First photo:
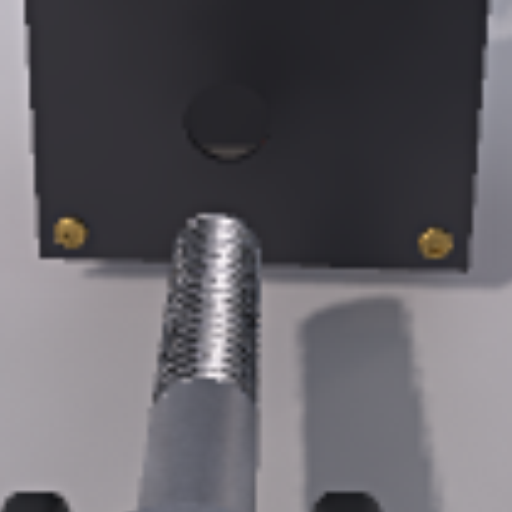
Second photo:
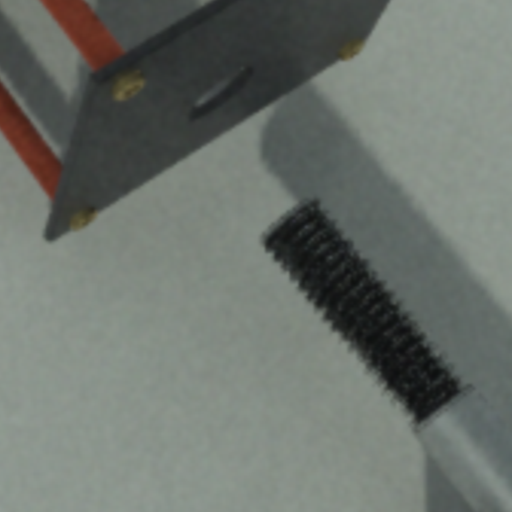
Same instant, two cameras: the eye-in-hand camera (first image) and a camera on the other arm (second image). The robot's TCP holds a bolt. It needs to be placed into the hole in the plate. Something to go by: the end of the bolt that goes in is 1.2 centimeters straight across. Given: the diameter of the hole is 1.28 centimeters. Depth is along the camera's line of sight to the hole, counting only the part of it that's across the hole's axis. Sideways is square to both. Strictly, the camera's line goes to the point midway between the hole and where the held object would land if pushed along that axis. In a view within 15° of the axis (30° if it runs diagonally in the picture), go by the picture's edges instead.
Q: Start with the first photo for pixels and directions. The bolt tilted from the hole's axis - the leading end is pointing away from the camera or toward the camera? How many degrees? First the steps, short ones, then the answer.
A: If it were straight, the bolt would be seen about 30° from end-on
It's seen about 31° from end-on
Its tail end leans 31 - 30 = 1° away from the camera, so its leading end points toward the camera
Answer: toward, 1°

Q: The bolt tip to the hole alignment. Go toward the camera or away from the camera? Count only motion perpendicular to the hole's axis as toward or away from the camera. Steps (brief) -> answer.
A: The first photo: leading end at (217, 249), hole at (227, 122)
The second photo: leading end at (286, 218), hole at (220, 94)
Let g be the gap along the axis, d the offset away from the first photo's camera, and s the offset to the right in the first photo
s ≈ 1.0 mm
In the first photo it looks 17.0 mm out along the axis: 0.42 g + 0.91 d - 0.01 s = 17.0
In the second photo it looks 21.2 mm out along the axis: 0.97 g + 0.2 d + 0.12 s = 21.2
Solving: g = 19.8 mm, d = 9.6 mm
Answer: toward

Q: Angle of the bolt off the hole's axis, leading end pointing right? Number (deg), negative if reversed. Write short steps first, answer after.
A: Leading end at (217, 249)
30 mm back along its center line: (206, 389)
If it were straight, that would be at (198, 387)
The difference has a component of 7.7 px right
At about 8.92 px/mm, that's 7.7 / 8.92 = 0.9 mm
Its tail end leans asin(0.9 / 30) = 2° that way, so its leading end points left
Answer: -2
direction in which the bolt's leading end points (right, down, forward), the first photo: [0.02, -0.34, 0.94]
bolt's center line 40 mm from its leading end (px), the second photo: (462, 433)
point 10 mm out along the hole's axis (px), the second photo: (261, 144)
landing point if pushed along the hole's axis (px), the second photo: (208, 119)
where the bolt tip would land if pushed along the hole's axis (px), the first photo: (226, 181)

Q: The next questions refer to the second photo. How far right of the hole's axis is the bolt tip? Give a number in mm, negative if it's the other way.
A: -3.9

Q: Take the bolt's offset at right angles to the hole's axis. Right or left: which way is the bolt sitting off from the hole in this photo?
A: left
